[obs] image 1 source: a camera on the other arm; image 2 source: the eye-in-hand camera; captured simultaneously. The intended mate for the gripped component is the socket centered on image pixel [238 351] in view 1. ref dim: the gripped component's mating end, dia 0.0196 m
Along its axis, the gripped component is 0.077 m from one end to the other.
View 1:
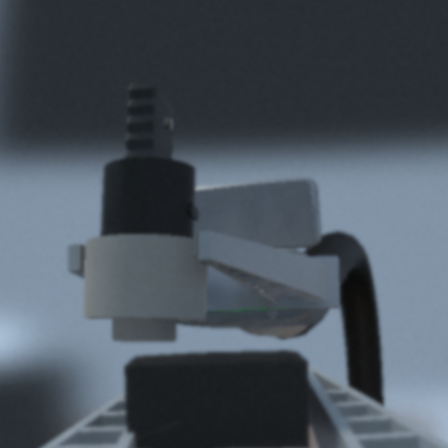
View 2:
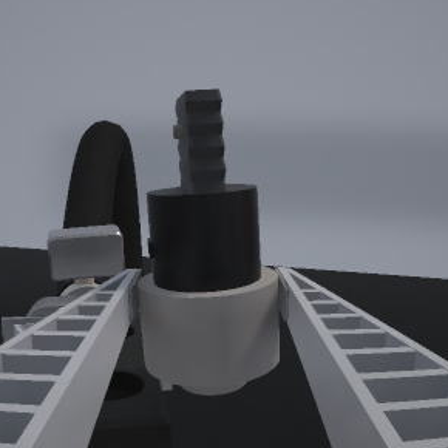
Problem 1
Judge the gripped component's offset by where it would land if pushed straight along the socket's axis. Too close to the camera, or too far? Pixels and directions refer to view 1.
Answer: Too far.
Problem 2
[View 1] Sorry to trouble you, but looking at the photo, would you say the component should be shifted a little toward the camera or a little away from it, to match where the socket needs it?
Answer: toward
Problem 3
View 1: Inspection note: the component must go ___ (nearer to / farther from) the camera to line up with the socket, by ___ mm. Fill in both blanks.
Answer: Nearer to, 14.5 mm
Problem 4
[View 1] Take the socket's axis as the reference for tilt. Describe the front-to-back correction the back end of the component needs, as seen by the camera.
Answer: Leaning away from the camera
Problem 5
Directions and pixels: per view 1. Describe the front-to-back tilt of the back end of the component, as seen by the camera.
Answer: Leaning toward the camera
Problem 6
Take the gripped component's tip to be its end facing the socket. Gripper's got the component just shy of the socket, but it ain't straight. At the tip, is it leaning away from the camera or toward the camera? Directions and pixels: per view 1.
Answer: Away
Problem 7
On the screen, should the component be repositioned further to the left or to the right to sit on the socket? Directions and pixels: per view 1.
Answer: It should be repositioned further to the right.
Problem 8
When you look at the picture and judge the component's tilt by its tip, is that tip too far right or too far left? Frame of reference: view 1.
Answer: The tip is too far left.
